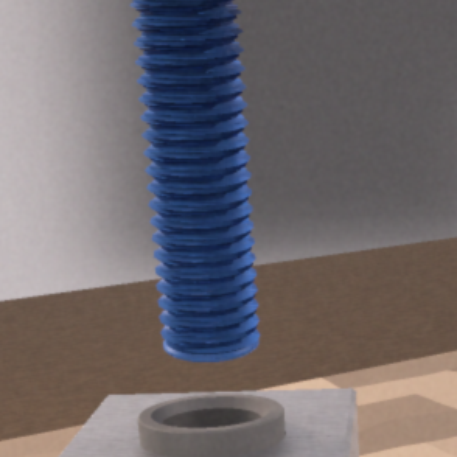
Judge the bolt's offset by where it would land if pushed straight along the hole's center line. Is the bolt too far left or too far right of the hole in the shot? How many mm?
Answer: Right, 1.2 mm

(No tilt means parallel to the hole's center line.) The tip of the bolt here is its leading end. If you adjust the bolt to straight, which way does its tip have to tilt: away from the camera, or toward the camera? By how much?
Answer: Toward the camera, 8 degrees

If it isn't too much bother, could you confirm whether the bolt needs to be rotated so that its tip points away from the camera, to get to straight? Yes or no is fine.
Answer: No
